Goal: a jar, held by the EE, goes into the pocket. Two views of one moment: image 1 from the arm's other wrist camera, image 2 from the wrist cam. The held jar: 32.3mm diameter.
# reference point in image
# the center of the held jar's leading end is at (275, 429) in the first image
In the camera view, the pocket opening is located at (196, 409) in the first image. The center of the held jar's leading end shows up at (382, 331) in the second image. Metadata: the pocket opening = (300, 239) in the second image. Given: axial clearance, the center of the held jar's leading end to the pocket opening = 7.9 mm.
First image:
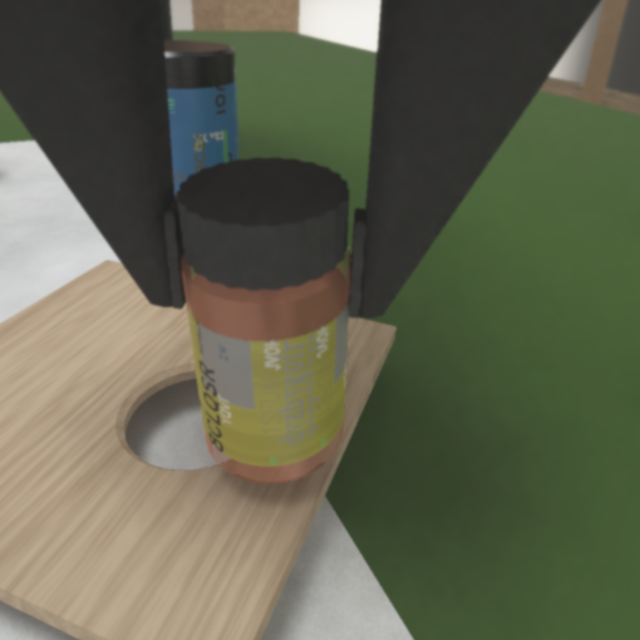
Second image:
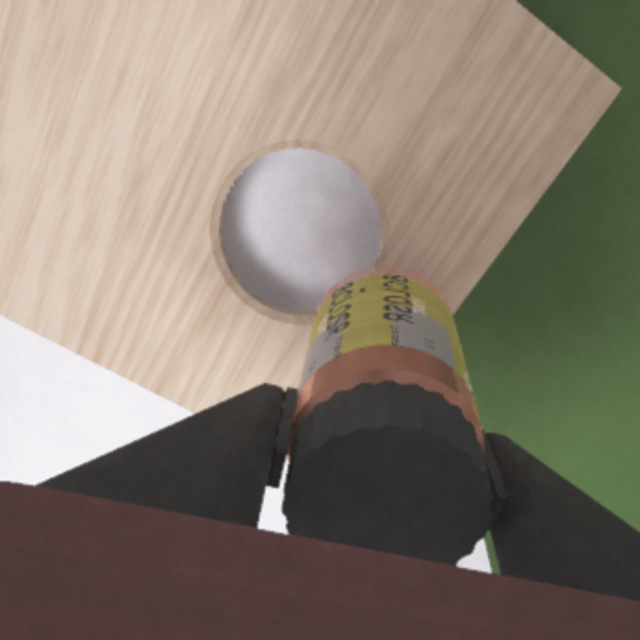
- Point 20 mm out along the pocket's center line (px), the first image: (191, 347)
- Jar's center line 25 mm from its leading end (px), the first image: (271, 348)
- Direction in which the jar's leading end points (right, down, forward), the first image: [-0.02, 0.87, 0.50]
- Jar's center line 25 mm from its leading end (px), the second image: (383, 385)
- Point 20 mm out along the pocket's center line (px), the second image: (292, 263)
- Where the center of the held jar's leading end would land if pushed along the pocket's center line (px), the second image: (381, 319)
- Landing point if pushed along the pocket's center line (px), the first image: (275, 454)

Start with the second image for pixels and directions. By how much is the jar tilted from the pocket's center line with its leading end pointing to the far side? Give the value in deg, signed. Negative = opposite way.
-4

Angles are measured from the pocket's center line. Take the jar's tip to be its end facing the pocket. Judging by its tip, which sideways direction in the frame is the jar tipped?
Right

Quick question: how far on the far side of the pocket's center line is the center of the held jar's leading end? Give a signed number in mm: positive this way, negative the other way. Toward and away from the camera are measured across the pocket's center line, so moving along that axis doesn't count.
18

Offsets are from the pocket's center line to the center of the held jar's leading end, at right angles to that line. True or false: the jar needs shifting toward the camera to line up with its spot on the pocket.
True

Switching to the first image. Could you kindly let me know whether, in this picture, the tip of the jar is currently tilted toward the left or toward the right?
The tip is tilted toward the right.
